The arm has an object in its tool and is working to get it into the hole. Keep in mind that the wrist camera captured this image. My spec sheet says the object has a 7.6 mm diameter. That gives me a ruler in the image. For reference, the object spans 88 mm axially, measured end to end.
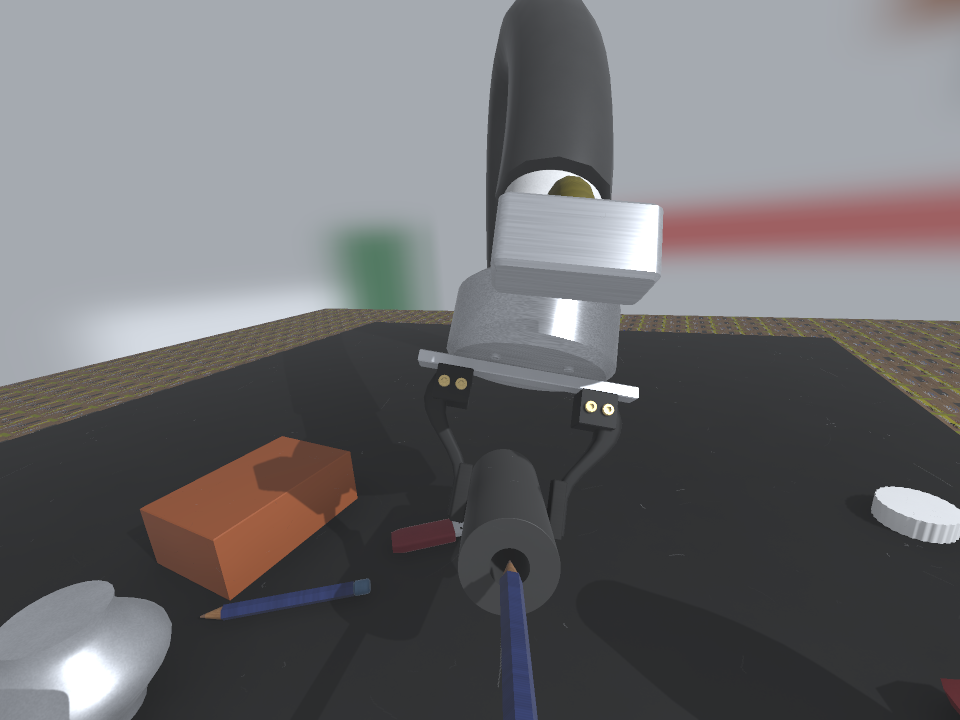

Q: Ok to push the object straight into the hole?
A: Yes. It's lined up and straight, so push it straight in.
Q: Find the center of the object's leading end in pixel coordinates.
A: (509, 561)
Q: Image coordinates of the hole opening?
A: (509, 567)
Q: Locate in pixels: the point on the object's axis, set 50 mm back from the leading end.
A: (517, 679)
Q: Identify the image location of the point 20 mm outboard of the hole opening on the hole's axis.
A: (511, 604)
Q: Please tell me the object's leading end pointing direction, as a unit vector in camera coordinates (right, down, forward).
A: [0.03, -0.08, 1.00]
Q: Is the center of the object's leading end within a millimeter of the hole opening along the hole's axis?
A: Yes
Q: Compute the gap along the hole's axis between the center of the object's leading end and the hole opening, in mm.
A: 0.2 mm
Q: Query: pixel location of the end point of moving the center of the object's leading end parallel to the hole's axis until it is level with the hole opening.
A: (509, 561)
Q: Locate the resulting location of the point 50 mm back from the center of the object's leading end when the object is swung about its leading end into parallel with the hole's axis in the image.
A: (517, 679)
